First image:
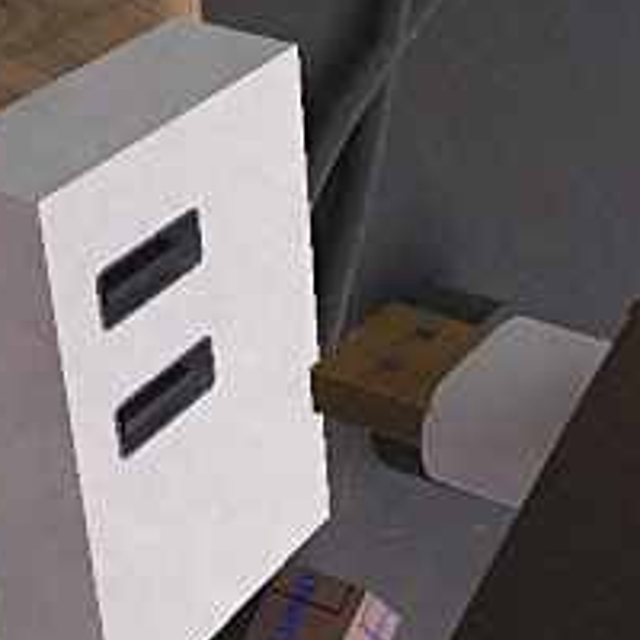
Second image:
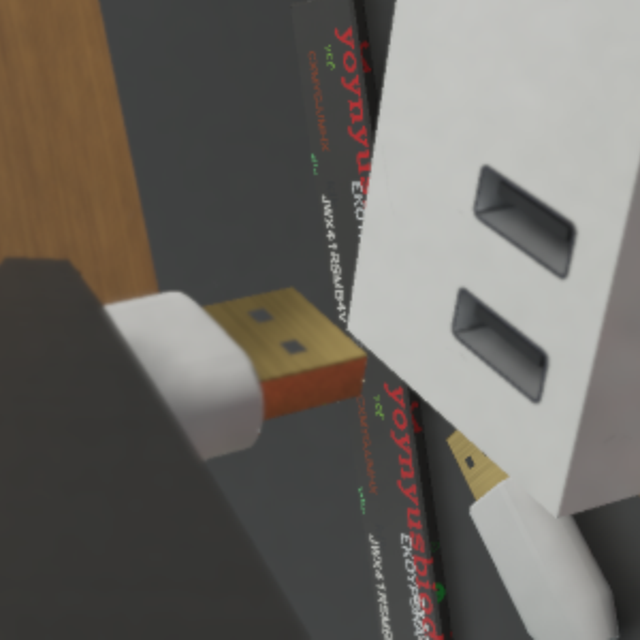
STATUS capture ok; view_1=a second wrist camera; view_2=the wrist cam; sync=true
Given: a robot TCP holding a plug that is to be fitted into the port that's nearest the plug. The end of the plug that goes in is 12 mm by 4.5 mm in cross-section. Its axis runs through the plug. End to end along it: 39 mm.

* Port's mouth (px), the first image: (151, 267)
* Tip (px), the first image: (350, 354)
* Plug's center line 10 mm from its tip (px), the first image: (453, 387)
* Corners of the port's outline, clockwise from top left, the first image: (98, 277), (194, 211), (199, 259), (105, 327)
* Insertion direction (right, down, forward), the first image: [-0.92, -0.22, 0.34]
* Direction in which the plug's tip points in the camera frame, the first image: [-0.91, -0.23, 0.35]
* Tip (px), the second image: (327, 339)
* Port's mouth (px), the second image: (498, 344)
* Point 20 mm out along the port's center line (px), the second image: (321, 386)
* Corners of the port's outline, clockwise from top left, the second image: (461, 289), (546, 356), (537, 401), (453, 332)
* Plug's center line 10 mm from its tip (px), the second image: (232, 362)
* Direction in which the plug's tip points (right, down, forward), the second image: [0.91, -0.15, 0.39]
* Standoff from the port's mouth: 19 mm
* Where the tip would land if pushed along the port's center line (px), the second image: (495, 301)
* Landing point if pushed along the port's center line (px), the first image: (166, 298)
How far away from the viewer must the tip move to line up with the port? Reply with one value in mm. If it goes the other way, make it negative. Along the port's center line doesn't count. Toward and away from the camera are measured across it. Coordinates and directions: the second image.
1
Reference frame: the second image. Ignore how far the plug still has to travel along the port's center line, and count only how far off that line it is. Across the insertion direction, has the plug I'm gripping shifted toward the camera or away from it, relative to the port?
It has shifted toward the camera.
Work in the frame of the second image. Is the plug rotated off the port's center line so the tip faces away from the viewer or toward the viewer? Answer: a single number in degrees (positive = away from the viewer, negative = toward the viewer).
1
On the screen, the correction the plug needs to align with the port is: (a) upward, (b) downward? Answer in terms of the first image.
(a) upward
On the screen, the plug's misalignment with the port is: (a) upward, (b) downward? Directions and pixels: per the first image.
(b) downward
